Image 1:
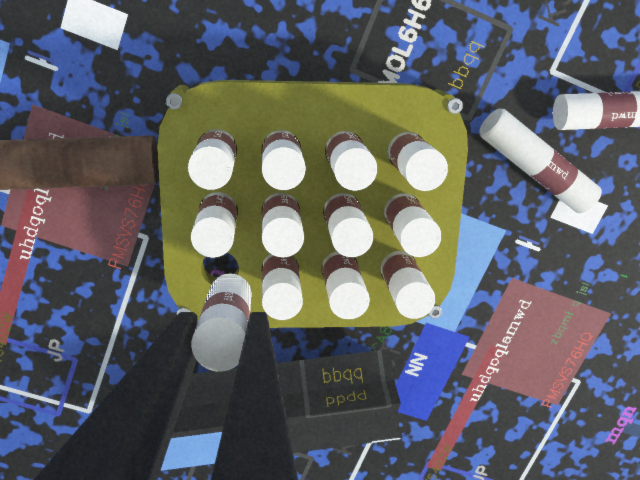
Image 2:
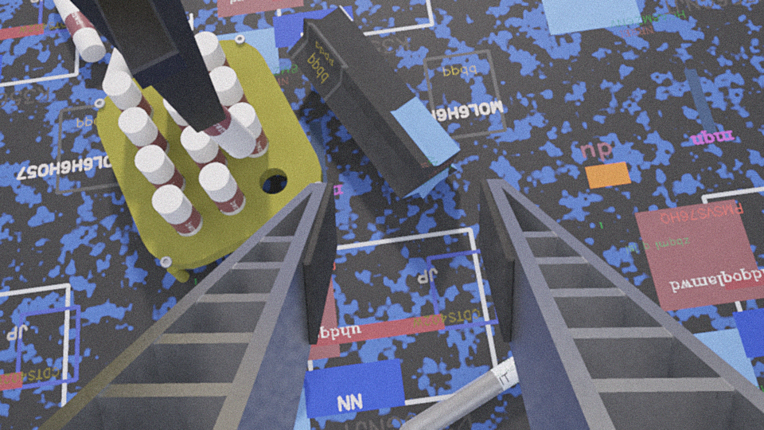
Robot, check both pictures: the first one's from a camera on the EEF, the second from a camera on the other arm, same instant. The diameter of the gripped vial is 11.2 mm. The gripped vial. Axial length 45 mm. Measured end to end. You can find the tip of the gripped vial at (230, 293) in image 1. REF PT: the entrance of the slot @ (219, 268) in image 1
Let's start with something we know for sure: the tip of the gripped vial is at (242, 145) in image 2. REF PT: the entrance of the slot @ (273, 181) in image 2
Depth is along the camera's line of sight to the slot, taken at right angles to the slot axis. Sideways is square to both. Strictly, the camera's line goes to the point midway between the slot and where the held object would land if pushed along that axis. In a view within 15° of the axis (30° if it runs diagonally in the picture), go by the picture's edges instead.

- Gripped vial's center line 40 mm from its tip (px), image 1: (221, 337)
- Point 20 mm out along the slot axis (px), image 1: (215, 295)
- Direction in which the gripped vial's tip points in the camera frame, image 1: [-0.08, -0.15, 0.99]
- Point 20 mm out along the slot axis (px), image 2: (262, 159)
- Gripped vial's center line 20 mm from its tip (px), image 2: (218, 123)
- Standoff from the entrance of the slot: 28.2 mm
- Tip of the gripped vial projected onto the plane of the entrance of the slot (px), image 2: (259, 176)
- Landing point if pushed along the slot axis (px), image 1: (234, 256)
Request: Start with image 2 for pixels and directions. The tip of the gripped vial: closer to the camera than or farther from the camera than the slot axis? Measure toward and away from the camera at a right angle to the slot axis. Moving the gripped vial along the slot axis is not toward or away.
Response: Farther
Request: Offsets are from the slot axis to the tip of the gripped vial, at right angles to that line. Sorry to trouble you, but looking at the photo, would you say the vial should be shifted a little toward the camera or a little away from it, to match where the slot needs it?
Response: toward
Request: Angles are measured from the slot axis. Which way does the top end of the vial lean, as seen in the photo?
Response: Left
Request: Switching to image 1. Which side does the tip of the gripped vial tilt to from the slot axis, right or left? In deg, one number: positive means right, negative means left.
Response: 1
